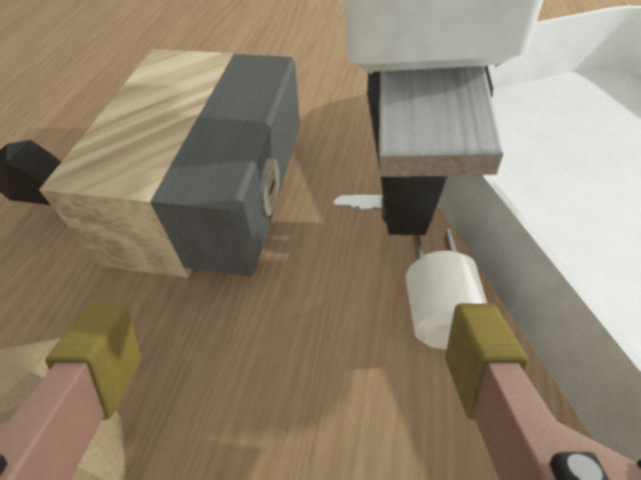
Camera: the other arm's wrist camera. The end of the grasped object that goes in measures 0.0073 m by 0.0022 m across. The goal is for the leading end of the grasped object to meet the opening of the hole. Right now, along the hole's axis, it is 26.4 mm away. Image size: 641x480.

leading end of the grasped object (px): [334, 203]
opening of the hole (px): [272, 187]
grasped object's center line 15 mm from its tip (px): [371, 203]
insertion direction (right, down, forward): [-0.98, -0.11, 0.14]
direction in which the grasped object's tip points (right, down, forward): [-0.99, -0.01, 0.16]
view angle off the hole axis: 75.7 deg
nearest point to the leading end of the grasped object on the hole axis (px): [335, 193]
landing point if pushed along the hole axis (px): [271, 197]
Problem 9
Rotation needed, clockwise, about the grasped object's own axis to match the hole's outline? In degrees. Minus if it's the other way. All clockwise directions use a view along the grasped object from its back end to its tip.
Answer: 2.9
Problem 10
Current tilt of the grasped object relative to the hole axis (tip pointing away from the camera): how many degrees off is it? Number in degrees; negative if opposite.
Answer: 0.9
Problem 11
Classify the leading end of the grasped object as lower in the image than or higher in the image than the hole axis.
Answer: lower
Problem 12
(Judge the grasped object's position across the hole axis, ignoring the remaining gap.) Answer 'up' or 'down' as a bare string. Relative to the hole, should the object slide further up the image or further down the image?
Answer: up
